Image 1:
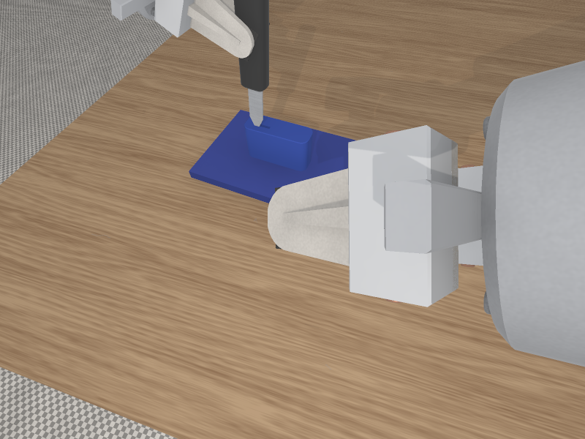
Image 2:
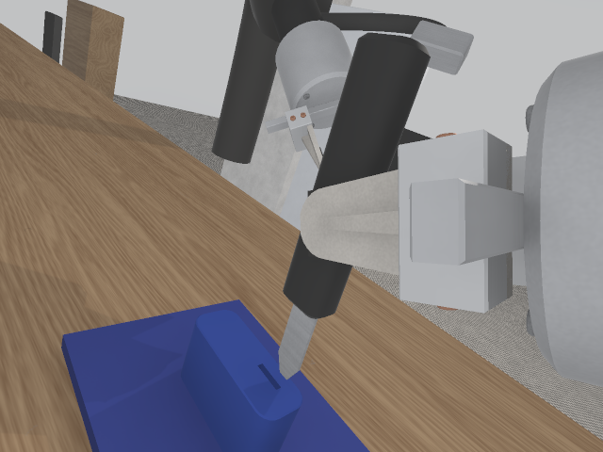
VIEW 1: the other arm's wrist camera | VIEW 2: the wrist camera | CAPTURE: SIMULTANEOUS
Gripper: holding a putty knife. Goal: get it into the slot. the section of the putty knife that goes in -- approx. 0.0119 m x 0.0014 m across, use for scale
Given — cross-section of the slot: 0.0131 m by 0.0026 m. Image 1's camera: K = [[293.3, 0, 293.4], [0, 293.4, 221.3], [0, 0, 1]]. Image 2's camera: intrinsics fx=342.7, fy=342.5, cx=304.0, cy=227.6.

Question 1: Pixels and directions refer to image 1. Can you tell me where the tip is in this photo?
(256, 125)
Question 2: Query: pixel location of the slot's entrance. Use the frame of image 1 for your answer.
(263, 125)
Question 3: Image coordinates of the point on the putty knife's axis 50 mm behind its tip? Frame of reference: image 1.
(254, 66)
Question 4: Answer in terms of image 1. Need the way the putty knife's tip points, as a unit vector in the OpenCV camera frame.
[-0.07, 0.58, 0.81]
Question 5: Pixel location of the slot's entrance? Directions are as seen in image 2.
(269, 376)
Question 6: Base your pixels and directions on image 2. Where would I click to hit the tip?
(283, 375)
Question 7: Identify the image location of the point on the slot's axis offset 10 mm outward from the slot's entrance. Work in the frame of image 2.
(276, 357)
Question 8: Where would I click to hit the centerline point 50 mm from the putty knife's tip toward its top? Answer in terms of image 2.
(319, 269)
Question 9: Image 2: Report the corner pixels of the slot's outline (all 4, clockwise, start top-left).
(257, 365), (262, 363), (281, 387), (276, 389)
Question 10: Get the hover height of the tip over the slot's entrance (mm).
2.1 mm
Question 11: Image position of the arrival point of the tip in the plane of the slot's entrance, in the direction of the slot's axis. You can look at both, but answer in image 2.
(282, 379)
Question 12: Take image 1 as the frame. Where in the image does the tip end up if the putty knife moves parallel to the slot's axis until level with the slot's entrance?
(257, 127)
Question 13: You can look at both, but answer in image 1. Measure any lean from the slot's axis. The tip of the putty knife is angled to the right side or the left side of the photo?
It is angled to the left side.
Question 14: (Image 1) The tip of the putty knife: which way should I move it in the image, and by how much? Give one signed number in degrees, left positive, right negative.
-4°
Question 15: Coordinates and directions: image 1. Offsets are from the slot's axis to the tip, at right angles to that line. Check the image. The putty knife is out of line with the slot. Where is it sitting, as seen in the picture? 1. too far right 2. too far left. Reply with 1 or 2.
2
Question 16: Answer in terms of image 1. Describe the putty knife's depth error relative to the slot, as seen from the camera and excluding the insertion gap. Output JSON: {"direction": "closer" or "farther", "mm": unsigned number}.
{"direction": "closer", "mm": 1.8}
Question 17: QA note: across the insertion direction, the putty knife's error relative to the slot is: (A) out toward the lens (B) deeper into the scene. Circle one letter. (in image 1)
A
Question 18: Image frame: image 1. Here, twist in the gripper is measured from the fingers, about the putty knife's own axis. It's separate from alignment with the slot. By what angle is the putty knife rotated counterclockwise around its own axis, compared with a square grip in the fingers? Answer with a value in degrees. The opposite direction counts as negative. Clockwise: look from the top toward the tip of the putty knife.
0
